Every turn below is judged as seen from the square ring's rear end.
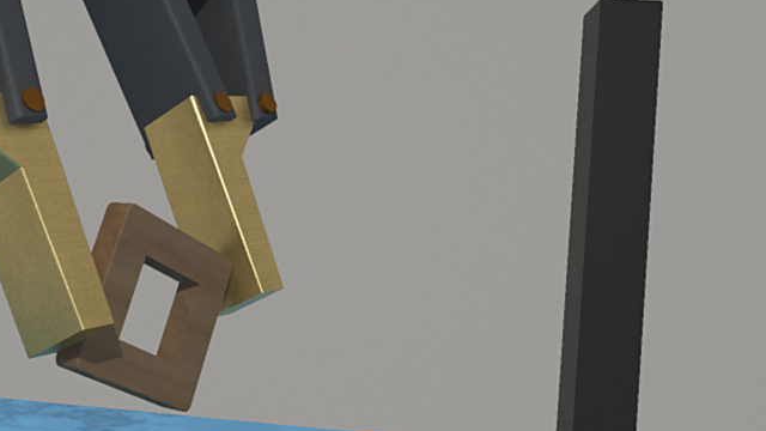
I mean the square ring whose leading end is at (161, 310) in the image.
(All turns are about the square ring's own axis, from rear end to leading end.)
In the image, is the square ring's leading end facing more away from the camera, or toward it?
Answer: Toward
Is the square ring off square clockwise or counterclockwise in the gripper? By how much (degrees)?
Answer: Counterclockwise, 27°
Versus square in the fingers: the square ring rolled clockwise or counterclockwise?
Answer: Counterclockwise
